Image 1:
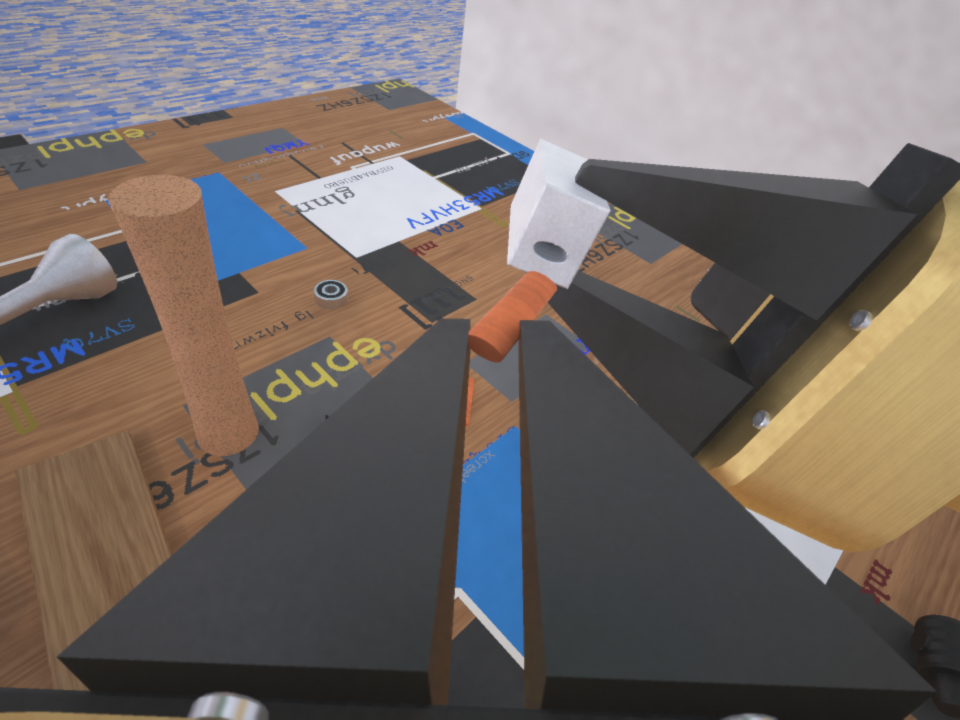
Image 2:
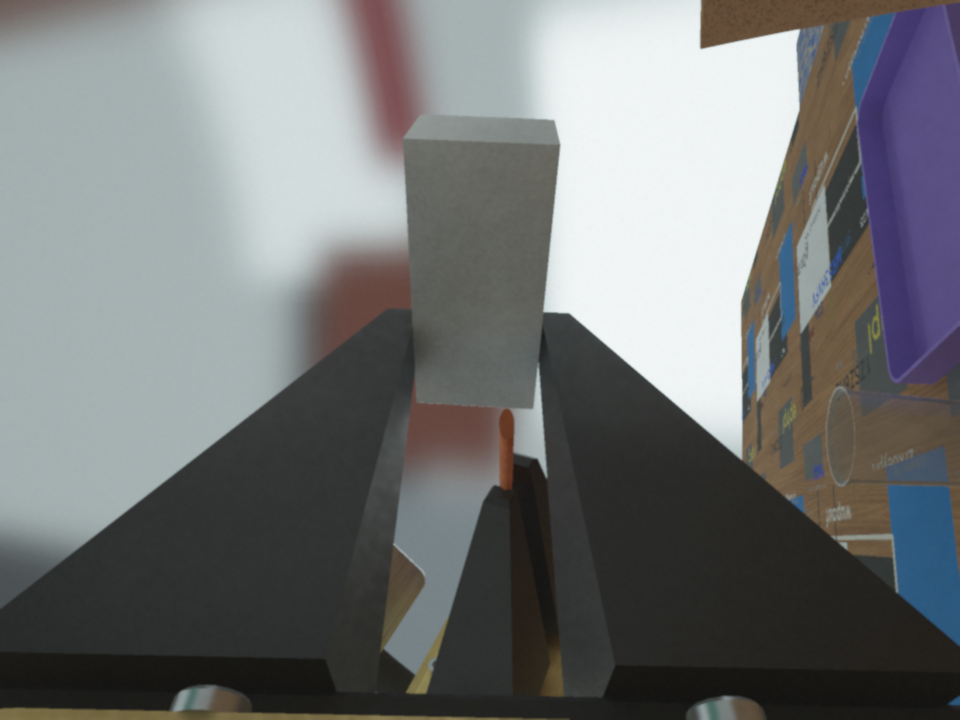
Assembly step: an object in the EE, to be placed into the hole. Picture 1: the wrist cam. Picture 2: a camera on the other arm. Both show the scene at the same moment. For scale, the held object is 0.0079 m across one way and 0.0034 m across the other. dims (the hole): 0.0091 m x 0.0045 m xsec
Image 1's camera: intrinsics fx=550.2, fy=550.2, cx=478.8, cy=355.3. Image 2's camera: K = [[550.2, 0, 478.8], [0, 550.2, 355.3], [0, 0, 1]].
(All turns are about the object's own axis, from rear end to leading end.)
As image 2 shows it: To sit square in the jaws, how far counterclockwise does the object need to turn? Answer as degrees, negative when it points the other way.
-24
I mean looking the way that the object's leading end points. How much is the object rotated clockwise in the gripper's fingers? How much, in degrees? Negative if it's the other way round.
24
